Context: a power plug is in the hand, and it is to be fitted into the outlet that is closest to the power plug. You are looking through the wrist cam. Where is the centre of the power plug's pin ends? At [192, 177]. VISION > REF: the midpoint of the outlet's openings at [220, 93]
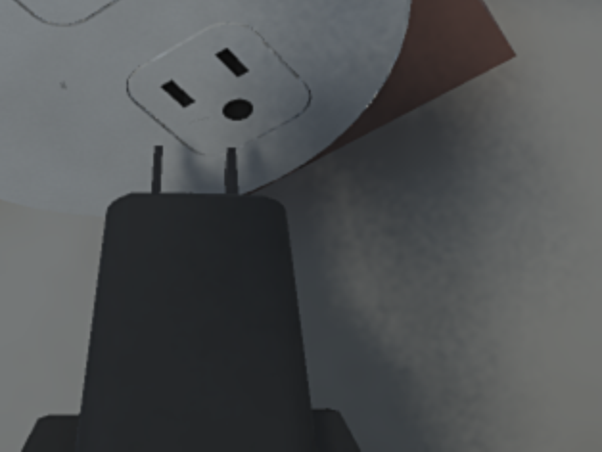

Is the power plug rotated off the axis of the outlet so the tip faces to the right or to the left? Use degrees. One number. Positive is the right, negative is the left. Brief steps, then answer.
Tip at [192, 177]
30 mm back along its center line: [190, 360]
If it were straight, that would be at [197, 364]
The difference has a component of 6.5 px to the left
At about 7.11 px/mm, that's 6.5 / 7.11 = 0.9 mm
Its tail end leans asin(0.9 / 30) = 2° that way, so its tip points to the right
Final answer: 2

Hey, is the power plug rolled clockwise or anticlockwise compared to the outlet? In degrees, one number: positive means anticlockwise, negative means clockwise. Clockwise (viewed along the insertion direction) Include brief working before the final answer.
Across its tip, its midline runs from [152, 176] to [231, 178]
Matched to the outlet, that would run from [160, 194] to [224, 160]
So it's rolled about 40° clockwise
Final answer: -40

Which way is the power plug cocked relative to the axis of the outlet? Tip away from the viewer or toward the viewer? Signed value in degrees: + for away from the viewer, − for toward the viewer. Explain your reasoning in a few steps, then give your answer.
Tip at [192, 177]
30 mm back along its center line: [190, 360]
If it were straight, that would be at [197, 364]
The difference has a component of 4.5 px toward the viewer
At about 3.7 px/mm, that's 4.5 / 3.7 = 1.2 mm
Its tail end leans asin(1.2 / 30) = 2° that way, so its tip points away from the viewer
Final answer: 2

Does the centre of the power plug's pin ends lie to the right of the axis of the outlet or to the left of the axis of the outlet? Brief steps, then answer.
Tip at [192, 177], outlet at [220, 93]
Gap along the axis ≈ 12.8 mm
Pushed straight in, it lands at [190, 120]
Its miss has a component of 31.6 px to the left
Scale that way ≈ 5.17 px/mm
Offset = 31.6 / 5.17 = 6.1 mm
Final answer: Left

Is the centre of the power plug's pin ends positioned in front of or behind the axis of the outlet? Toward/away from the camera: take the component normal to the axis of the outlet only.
Behind

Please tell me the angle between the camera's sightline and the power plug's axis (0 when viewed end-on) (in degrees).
51 degrees

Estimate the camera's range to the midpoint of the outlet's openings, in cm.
13.9 cm

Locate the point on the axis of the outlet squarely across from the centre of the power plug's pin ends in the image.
[225, 149]
